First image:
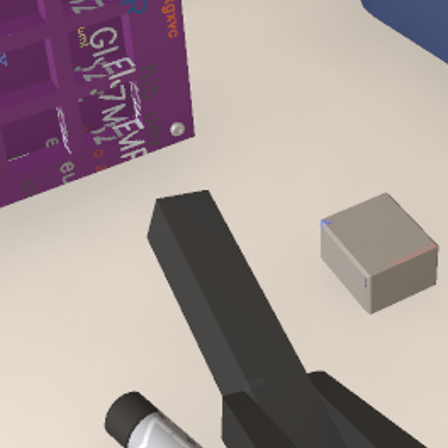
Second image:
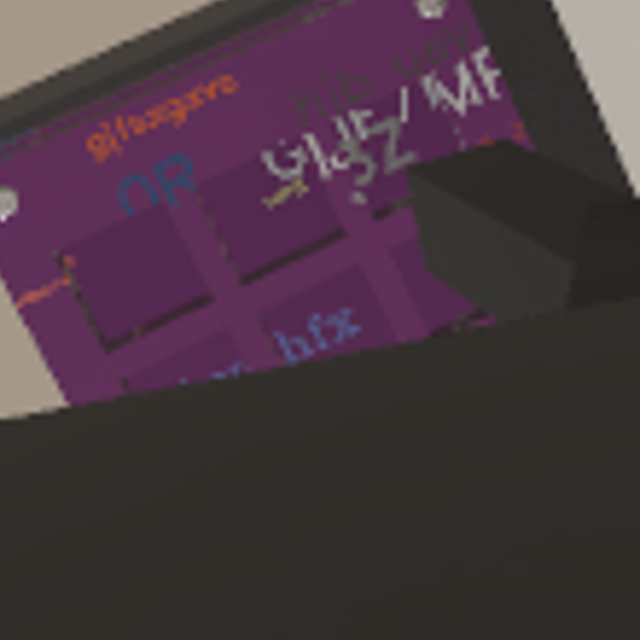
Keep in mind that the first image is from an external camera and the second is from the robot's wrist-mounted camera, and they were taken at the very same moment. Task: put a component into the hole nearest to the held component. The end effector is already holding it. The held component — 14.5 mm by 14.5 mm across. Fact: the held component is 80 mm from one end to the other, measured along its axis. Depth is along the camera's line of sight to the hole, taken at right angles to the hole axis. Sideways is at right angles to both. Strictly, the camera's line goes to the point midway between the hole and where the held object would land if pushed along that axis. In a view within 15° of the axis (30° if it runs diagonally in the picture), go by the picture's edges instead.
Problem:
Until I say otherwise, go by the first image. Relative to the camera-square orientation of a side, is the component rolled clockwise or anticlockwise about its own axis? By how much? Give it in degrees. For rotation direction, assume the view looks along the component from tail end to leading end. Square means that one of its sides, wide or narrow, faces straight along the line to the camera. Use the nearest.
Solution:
28° clockwise
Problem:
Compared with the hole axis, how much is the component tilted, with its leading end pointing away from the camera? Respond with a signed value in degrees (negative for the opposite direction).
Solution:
-8
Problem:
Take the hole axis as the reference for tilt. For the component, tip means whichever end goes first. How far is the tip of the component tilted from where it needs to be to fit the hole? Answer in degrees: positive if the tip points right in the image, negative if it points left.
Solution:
+7°
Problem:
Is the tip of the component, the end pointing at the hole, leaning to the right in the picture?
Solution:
Yes
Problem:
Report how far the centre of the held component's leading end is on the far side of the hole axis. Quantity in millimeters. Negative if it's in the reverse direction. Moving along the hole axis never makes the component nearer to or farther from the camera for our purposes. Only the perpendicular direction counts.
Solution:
2.3
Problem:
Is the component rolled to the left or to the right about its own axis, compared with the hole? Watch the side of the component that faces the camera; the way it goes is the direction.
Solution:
Right
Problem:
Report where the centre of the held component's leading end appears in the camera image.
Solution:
(176, 211)
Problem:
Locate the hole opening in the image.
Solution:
(111, 114)
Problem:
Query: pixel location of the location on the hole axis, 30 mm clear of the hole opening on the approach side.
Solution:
(154, 174)
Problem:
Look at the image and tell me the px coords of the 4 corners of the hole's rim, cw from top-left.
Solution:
(78, 99), (136, 79), (143, 128), (86, 148)
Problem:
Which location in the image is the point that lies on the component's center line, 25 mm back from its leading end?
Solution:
(214, 286)
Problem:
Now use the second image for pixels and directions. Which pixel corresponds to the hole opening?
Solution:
(403, 148)
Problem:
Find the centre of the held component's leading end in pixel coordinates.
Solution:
(463, 203)
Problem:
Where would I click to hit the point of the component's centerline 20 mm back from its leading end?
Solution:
(519, 234)
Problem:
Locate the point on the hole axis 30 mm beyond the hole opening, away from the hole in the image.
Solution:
(432, 189)
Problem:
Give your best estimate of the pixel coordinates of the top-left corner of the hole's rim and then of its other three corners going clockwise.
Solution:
(328, 123), (432, 74), (477, 173), (375, 222)
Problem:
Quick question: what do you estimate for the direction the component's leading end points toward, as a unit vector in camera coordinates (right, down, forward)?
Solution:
[-0.44, -0.10, 0.89]
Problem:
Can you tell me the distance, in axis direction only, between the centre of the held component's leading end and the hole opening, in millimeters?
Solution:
43.4
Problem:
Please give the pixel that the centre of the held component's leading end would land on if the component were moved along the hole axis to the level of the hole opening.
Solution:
(418, 142)
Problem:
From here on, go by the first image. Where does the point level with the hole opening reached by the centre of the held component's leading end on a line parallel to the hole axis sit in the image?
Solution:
(112, 121)
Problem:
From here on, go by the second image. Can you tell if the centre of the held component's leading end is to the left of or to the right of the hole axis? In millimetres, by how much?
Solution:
2.3 mm right
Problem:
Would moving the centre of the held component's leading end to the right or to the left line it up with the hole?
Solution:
Left
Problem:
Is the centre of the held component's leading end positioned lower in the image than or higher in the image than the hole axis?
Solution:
Higher
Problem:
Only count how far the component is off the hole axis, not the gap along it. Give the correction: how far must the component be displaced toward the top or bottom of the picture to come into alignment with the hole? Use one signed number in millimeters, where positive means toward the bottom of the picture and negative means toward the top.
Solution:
+0.9 mm
